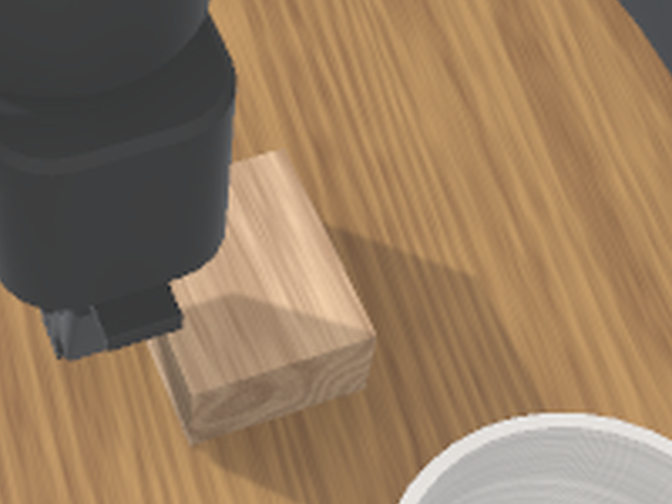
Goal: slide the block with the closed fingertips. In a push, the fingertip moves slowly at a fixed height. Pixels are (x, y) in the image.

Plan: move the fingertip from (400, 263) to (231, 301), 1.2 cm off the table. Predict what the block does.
It slides along with almost no turn.

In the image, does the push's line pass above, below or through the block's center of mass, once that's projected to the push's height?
Through it

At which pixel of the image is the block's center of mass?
(237, 294)

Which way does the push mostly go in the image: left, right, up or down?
left
